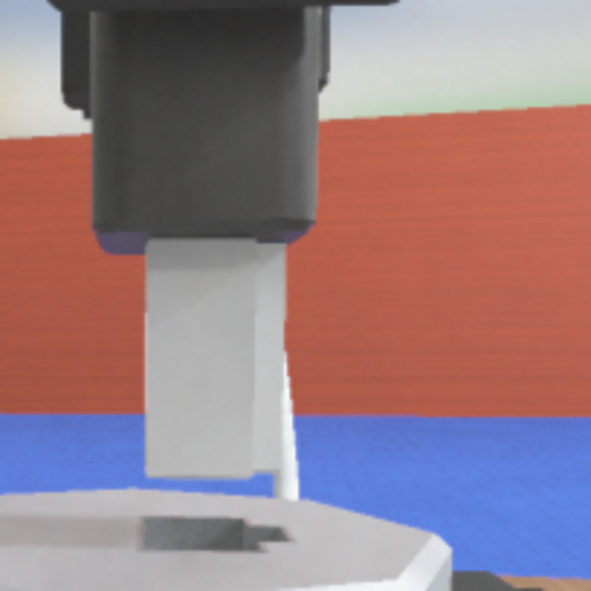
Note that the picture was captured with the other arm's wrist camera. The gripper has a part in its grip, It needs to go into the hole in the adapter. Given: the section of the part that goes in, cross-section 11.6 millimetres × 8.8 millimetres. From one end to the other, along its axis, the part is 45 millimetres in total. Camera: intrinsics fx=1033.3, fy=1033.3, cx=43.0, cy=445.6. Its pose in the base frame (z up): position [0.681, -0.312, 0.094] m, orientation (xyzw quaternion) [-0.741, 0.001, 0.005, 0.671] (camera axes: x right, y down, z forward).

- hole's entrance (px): (197, 533)
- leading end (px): (194, 468)
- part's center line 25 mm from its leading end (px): (198, 89)
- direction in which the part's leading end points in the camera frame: [0.00, 1.00, 0.10]
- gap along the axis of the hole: 4 mm
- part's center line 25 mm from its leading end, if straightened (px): (198, 89)
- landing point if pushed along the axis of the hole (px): (193, 533)

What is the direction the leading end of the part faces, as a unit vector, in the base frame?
[-0.01, 0.00, -1.00]

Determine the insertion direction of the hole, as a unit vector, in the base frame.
[-0.01, 0.00, -1.00]

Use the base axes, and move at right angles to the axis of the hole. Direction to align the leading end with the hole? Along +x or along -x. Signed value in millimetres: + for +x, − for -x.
0

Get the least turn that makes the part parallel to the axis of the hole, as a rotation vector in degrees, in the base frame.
[0, 0, 0]
